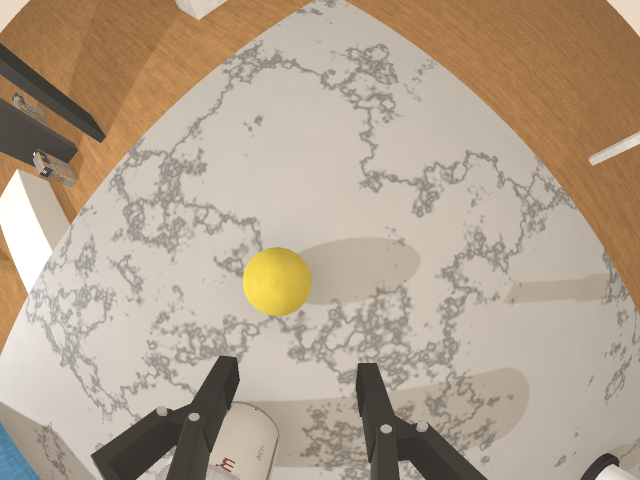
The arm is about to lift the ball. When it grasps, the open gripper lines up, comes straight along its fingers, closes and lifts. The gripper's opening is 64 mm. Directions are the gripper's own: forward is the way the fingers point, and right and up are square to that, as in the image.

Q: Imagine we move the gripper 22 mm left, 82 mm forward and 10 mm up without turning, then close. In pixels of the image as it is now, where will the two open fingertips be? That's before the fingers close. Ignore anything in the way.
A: (236, 293) and (318, 297)

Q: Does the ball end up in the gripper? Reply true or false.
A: true

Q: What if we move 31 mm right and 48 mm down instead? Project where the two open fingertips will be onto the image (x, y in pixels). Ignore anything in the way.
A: (296, 431) and (398, 430)

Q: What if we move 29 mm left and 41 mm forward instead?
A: (211, 328) and (305, 335)

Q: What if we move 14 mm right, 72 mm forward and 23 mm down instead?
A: (280, 338) and (363, 341)

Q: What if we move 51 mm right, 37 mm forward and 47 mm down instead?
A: (327, 393) and (413, 391)
